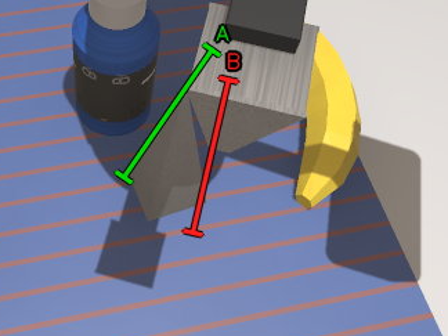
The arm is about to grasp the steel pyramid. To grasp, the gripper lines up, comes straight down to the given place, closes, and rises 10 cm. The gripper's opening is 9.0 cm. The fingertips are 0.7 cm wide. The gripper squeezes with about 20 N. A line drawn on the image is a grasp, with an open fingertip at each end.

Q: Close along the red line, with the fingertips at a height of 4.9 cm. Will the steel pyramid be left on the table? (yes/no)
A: yes
